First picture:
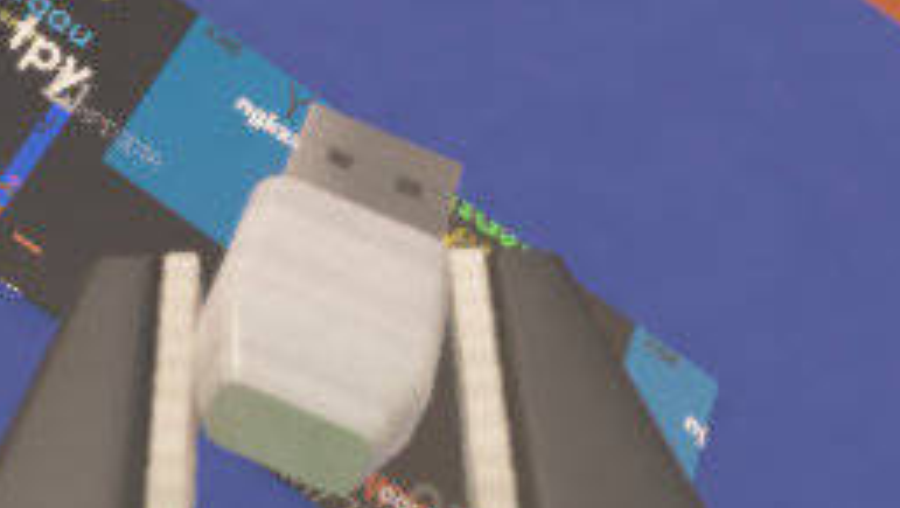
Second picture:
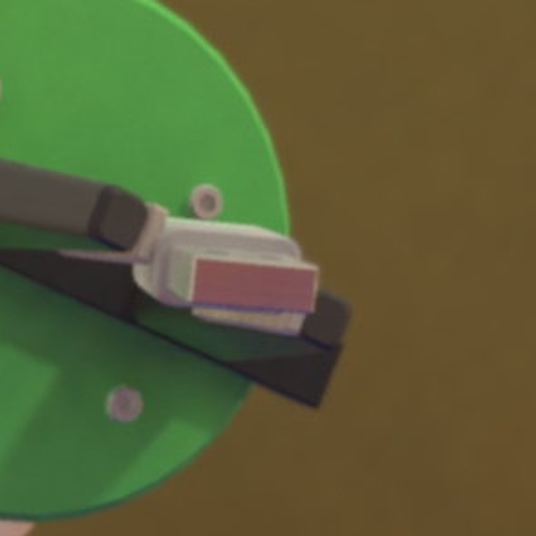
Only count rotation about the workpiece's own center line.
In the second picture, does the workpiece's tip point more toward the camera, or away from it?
toward

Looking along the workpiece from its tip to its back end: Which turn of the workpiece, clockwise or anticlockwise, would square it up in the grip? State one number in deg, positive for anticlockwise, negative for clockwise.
-20

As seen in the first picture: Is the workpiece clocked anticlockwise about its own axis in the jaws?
no

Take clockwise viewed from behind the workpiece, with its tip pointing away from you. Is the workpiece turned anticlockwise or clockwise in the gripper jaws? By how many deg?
clockwise, 20°
